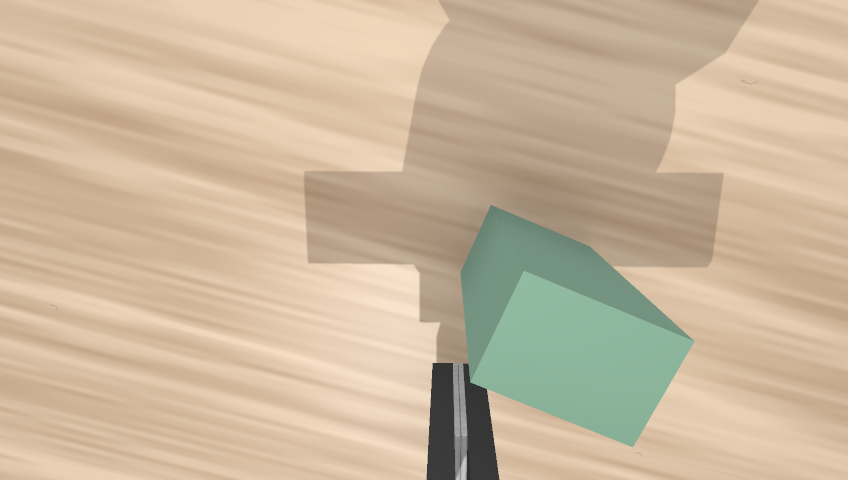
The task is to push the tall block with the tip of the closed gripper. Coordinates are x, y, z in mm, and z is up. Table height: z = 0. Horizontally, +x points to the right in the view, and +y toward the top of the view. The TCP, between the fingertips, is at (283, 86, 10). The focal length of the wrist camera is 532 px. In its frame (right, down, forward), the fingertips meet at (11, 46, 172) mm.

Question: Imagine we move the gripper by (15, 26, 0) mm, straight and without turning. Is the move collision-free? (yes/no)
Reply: no

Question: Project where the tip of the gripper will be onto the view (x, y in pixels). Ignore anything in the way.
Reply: (506, 309)

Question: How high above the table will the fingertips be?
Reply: 10 mm

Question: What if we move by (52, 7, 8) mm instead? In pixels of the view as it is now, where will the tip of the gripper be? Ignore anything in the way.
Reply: (631, 379)
